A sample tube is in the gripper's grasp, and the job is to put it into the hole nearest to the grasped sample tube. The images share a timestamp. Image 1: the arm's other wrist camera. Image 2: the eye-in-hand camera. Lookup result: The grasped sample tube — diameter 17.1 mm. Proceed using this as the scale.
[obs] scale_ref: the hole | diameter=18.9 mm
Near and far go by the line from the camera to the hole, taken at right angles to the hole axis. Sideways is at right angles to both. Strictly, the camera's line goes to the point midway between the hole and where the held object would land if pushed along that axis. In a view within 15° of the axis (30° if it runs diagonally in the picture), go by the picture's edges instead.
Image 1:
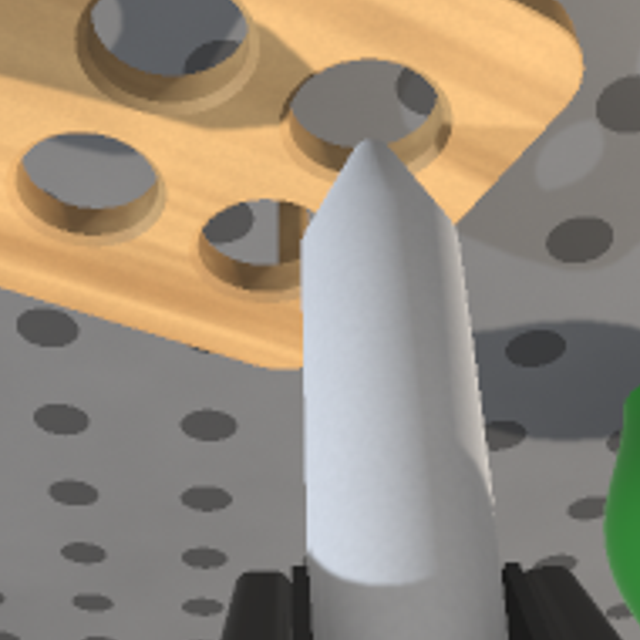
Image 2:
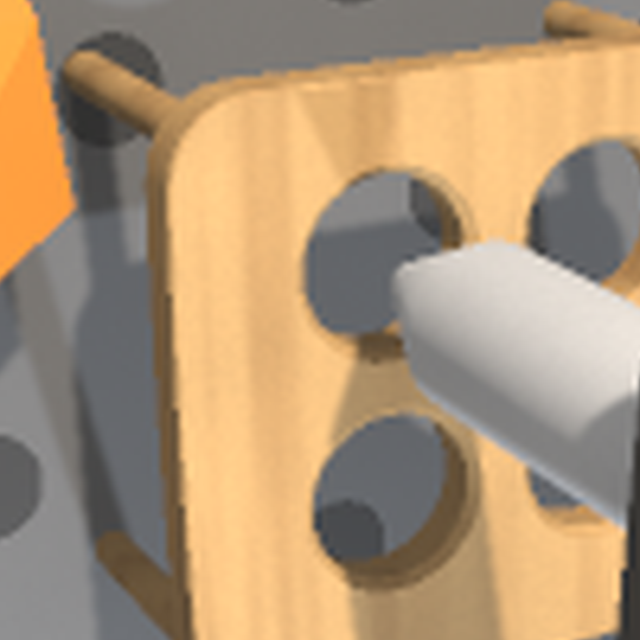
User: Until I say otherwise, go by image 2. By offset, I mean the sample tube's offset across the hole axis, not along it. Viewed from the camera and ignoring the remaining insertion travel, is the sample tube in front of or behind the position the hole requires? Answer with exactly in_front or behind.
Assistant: in_front
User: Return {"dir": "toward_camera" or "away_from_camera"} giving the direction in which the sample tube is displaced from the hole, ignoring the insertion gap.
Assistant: {"dir": "toward_camera"}
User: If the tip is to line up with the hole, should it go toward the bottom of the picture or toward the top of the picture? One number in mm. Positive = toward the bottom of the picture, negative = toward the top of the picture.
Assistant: -1
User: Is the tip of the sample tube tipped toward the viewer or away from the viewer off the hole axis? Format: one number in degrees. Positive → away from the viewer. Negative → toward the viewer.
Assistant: 0.1
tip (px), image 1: [371, 152]
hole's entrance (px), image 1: [366, 125]
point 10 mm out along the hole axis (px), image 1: [370, 182]
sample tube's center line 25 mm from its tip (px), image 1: [385, 316]
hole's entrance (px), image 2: [390, 265]
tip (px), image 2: [409, 282]
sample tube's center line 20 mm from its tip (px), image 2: [509, 342]
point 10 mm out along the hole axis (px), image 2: [437, 292]
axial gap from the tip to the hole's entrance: 6 mm
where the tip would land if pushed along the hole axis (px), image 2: [383, 267]
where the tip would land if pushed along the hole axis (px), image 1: [369, 120]
